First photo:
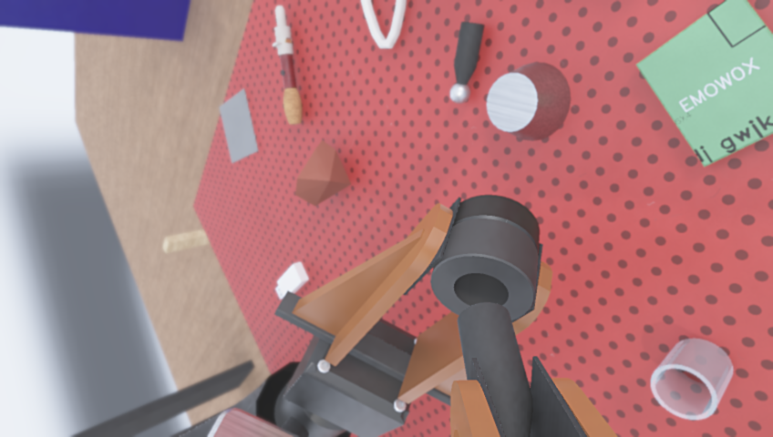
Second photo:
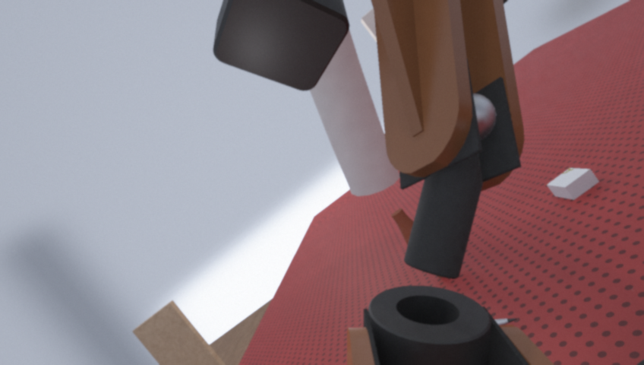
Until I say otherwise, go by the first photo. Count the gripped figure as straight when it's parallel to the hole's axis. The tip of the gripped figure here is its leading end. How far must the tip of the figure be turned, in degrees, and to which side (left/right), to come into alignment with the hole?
18 degrees, right
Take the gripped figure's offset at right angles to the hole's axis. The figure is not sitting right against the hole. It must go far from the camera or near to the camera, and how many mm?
Far from the camera, by 1.1 mm.
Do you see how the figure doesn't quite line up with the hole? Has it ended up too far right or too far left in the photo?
It's ended up too far right.
